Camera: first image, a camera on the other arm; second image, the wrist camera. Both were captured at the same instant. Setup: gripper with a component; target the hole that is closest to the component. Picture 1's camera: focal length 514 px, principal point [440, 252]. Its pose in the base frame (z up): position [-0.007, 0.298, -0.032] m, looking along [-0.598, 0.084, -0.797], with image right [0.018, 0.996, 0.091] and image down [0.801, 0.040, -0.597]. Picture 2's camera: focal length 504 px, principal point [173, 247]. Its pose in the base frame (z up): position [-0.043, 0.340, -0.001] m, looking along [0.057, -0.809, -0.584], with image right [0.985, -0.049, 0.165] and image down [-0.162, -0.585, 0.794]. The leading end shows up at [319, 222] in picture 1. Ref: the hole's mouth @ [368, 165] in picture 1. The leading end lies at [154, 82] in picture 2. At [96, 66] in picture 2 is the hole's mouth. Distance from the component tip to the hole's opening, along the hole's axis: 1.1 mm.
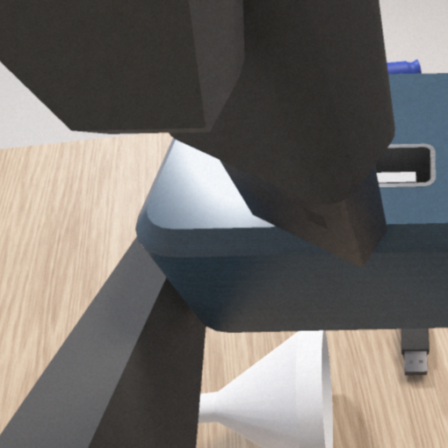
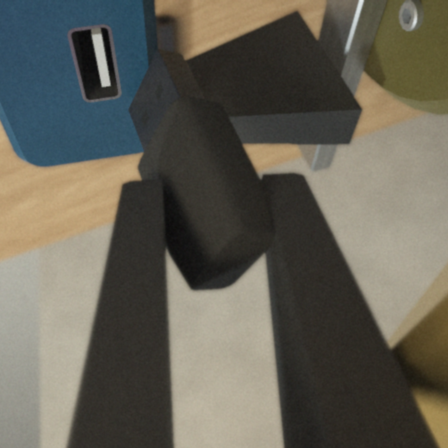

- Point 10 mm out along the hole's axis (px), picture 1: [353, 80]
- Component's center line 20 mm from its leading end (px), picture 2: [195, 178]
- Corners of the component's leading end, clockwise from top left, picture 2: [157, 47], [182, 53], [151, 113], [127, 109]
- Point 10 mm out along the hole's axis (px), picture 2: [102, 113]
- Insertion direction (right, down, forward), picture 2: [-0.16, -0.85, 0.50]
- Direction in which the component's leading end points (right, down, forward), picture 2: [-0.31, -0.82, 0.48]
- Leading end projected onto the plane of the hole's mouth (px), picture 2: [153, 77]
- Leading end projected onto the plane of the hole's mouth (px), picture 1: [321, 230]
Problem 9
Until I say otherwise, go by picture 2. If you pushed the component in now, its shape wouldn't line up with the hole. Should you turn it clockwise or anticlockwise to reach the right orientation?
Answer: Turn it anticlockwise.
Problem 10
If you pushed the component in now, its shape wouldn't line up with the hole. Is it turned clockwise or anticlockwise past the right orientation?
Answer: It's turned clockwise past it.
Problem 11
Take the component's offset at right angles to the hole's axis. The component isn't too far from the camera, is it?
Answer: Yes, it is.
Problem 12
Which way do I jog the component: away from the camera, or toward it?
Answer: toward
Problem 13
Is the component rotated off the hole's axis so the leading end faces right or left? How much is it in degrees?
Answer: 8° left
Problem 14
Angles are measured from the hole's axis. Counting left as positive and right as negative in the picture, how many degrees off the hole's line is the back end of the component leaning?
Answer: -8°
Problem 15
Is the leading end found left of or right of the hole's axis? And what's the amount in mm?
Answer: 8 mm right
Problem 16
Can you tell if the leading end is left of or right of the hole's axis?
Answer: Right
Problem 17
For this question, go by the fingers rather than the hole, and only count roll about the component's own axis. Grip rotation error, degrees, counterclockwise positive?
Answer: -29°
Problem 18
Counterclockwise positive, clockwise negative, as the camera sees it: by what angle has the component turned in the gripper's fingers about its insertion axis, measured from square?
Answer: -29°
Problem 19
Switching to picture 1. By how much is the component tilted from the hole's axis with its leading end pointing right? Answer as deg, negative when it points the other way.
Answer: 2
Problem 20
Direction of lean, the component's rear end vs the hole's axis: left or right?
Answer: Left
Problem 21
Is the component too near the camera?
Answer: Yes
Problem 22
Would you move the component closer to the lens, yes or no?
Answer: No
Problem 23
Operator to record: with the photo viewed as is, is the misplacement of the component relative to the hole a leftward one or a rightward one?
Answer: Leftward
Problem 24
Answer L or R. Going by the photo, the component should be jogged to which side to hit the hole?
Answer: R
